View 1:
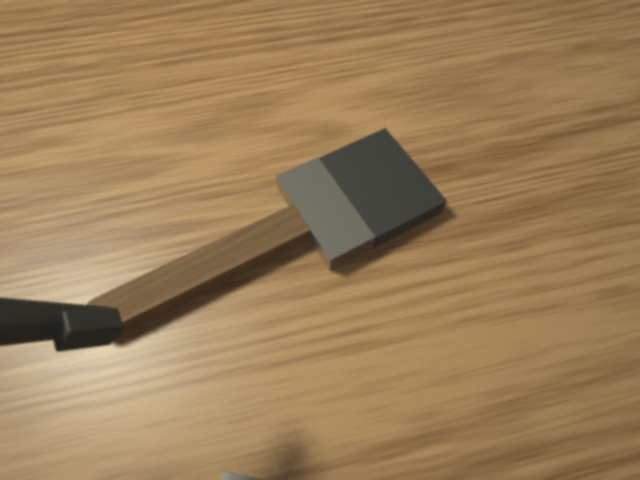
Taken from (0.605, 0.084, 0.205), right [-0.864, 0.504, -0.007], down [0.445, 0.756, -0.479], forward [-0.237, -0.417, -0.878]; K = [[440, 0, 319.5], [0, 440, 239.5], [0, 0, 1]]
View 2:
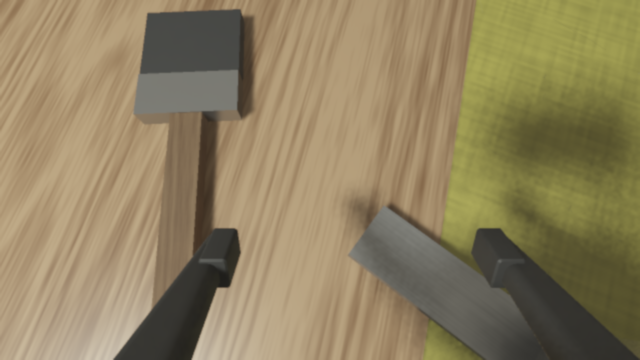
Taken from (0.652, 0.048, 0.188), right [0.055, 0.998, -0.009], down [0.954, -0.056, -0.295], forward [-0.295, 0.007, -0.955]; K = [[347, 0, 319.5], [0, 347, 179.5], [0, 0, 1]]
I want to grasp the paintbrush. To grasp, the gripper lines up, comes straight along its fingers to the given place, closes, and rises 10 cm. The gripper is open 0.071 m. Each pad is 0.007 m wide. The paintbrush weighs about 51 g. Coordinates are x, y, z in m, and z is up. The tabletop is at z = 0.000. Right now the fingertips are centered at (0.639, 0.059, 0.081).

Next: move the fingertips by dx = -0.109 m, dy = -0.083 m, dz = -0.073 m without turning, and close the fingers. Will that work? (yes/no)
yes
